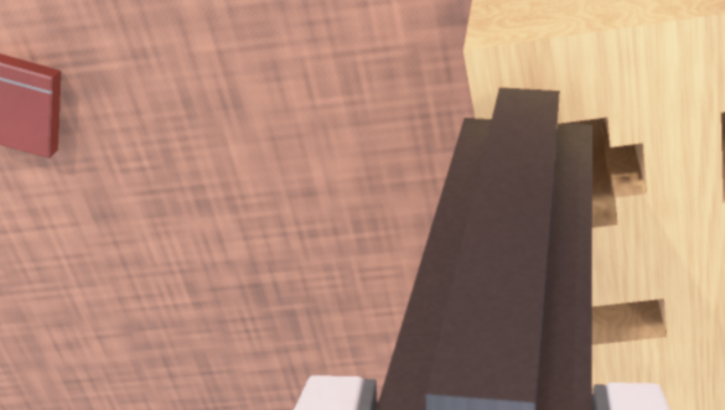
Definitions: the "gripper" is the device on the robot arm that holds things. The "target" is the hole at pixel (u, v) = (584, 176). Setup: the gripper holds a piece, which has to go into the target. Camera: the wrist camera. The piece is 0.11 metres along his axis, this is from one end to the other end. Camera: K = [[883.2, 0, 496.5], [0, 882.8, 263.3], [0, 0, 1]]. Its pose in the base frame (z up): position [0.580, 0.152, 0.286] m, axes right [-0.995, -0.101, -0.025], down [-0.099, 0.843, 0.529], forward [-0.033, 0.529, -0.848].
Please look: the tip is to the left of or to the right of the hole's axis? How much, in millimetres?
Left, 14.1 mm
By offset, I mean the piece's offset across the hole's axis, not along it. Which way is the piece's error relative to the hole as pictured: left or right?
Left
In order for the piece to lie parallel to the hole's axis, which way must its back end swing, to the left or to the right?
Right
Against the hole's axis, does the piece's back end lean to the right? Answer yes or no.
No
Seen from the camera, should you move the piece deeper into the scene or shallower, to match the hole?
Deeper
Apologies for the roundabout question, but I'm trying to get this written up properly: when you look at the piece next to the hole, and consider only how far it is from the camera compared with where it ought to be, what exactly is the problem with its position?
It's too close to the camera
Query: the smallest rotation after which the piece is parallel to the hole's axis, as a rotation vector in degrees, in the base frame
[1, -4, 0]
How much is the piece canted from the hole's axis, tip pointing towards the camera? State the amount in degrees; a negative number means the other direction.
0
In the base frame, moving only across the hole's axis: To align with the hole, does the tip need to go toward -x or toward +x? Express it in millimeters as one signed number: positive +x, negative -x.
-16.3
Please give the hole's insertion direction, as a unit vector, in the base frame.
[0.00, 0.00, -1.00]
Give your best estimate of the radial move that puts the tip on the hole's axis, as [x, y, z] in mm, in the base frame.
[-16.3, 9.4, 0.0]
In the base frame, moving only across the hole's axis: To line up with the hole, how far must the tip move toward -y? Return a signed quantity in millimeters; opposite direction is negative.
-9.4
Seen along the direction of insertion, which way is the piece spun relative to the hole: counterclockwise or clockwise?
It's spun clockwise.
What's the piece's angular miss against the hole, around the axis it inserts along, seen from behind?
10 degrees clockwise
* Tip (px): (526, 148)
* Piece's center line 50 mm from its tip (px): (511, 256)
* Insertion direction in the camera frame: [0.03, -0.53, 0.85]
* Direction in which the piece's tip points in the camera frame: [0.09, -0.54, 0.84]
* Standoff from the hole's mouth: 7.3 mm
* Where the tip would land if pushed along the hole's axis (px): (526, 136)
